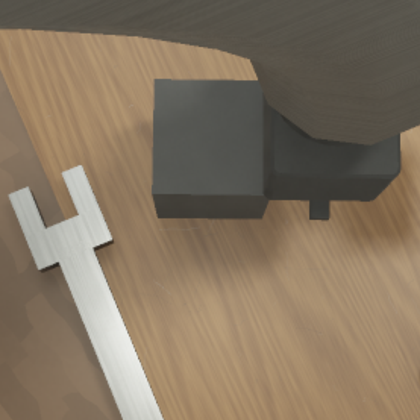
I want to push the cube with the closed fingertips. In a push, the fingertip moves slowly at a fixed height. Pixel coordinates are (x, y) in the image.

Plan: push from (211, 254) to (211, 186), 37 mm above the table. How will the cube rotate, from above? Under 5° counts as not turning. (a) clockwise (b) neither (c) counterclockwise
b
